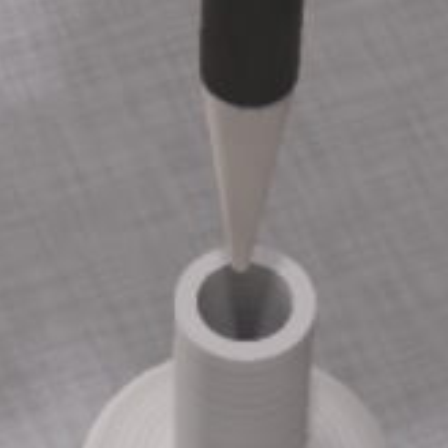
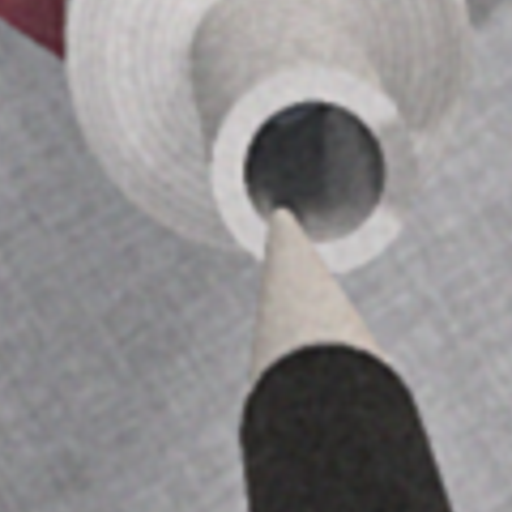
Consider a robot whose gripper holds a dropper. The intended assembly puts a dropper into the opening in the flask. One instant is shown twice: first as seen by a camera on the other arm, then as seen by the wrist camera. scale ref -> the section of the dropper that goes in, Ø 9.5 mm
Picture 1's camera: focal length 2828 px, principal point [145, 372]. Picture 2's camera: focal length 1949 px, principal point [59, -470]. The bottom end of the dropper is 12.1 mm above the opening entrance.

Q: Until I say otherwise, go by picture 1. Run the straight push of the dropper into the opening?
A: Not yet. Move the dropper 0.6 mm to the right and 3.7 mm away from the viewer. Then guide it straight in.
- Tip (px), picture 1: [240, 264]
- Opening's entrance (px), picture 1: [244, 301]
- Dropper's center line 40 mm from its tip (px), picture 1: [251, 27]
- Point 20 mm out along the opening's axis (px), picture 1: [249, 193]
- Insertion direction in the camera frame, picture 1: [0.01, 0.56, 0.83]
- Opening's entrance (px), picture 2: [314, 172]
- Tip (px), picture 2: [281, 222]
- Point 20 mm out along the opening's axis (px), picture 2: [349, 263]
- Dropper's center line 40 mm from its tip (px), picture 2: [343, 491]
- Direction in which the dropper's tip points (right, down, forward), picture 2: [0.04, 0.02, 1.00]
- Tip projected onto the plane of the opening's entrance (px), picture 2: [266, 170]
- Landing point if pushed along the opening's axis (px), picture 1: [238, 328]

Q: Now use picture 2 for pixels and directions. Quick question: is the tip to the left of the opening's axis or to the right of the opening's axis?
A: Left
